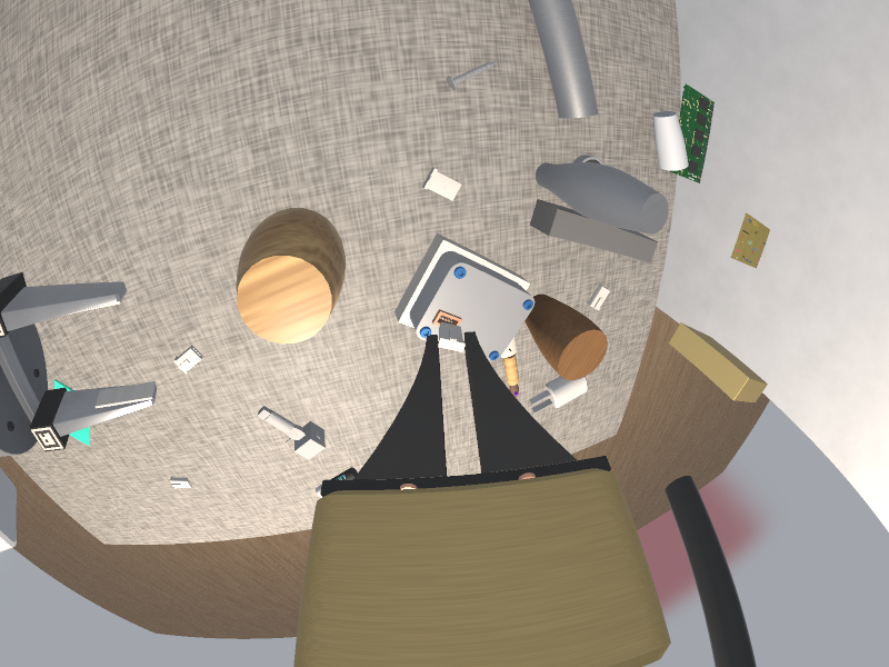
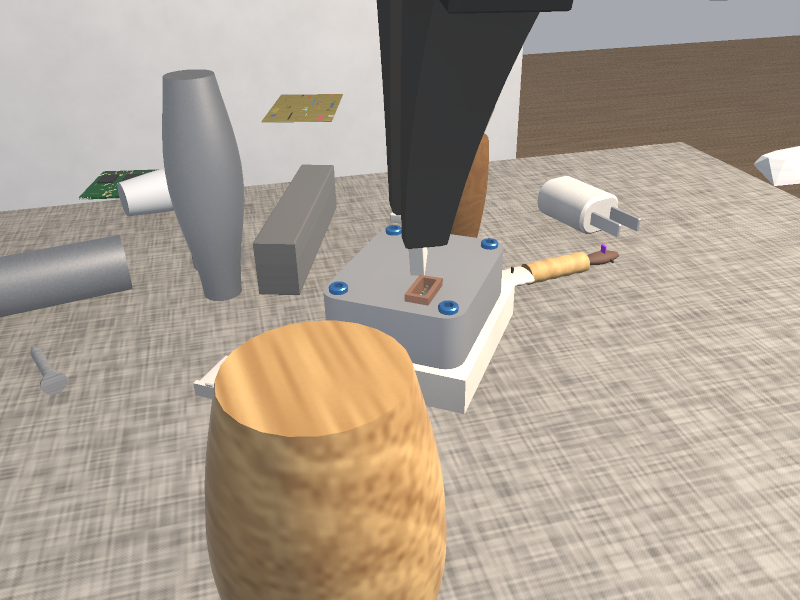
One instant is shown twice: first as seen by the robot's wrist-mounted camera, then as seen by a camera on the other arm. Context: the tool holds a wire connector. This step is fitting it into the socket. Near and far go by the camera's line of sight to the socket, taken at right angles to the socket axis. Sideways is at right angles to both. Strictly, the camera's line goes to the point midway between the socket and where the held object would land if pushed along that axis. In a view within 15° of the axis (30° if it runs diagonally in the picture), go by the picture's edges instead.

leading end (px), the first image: (449, 327)
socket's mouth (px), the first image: (447, 321)
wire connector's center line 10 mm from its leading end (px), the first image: (450, 336)
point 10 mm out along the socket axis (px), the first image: (453, 331)
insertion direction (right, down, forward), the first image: [-0.27, -0.52, 0.81]
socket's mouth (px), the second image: (423, 286)
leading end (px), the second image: (419, 264)
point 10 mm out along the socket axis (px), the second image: (423, 258)
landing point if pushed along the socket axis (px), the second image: (419, 289)
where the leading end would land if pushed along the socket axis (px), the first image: (445, 319)
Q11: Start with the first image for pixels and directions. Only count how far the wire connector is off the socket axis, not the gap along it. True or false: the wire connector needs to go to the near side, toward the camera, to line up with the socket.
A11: False
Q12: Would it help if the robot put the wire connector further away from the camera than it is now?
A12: Yes
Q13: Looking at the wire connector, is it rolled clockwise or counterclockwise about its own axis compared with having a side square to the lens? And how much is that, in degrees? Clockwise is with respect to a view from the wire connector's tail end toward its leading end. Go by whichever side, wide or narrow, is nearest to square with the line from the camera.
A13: 21 degrees clockwise
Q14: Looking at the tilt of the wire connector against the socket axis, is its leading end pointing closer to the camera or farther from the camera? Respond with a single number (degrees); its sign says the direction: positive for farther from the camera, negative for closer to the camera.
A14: 11
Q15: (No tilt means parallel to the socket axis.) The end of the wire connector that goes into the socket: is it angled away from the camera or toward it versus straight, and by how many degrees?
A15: Away from the camera, 11°
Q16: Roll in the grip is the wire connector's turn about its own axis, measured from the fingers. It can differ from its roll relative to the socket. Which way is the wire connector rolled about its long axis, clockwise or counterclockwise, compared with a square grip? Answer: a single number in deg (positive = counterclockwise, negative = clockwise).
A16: -19
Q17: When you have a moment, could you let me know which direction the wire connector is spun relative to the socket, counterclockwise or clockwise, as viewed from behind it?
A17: Counterclockwise
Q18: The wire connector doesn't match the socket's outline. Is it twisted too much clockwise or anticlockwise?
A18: anticlockwise
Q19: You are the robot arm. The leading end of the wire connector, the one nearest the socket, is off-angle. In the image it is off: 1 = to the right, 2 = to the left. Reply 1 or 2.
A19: 1
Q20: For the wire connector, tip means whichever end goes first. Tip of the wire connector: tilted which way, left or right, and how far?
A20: 11° to the right
